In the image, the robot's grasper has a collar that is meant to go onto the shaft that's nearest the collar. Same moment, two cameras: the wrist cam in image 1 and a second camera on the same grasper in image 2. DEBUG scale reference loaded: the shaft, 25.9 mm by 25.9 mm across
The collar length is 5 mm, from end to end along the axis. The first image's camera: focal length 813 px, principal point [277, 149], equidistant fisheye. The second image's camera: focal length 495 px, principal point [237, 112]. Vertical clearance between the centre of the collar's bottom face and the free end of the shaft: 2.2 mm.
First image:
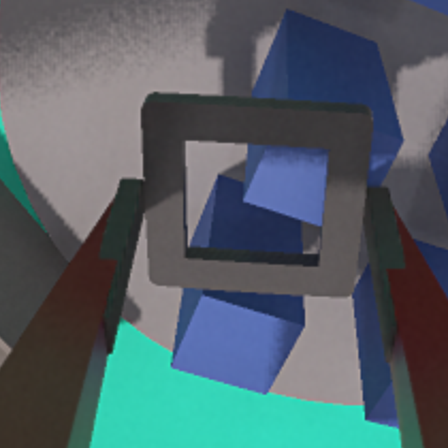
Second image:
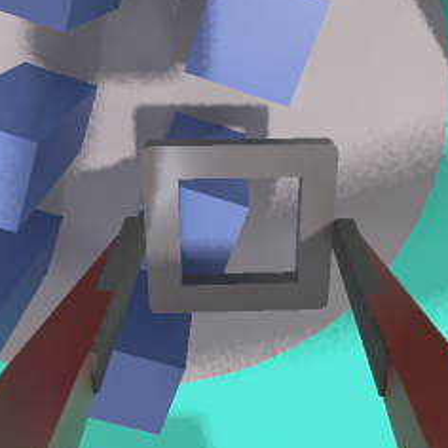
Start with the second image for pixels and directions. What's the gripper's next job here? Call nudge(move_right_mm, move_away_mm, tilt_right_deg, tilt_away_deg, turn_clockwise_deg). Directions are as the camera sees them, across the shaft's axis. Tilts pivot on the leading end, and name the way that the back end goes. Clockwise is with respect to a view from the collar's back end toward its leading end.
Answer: nudge(-13.4, 6.2, -2, 0, 19)
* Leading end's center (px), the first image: [254, 194]
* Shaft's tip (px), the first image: [322, 171]
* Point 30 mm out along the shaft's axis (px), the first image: [329, 257]
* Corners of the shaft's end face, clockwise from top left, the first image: [287, 99], [404, 140], [353, 236], [243, 200]
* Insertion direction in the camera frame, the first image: [0.01, -0.49, 0.87]
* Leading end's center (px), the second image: [239, 223]
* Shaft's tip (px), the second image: [184, 236]
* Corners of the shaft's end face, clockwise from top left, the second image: [150, 177], [249, 208], [216, 290], [122, 263]
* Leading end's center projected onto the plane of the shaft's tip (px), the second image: [239, 218]
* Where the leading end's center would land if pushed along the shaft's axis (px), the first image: [255, 189]

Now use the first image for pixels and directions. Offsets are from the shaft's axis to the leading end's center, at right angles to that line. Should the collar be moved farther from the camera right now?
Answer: No
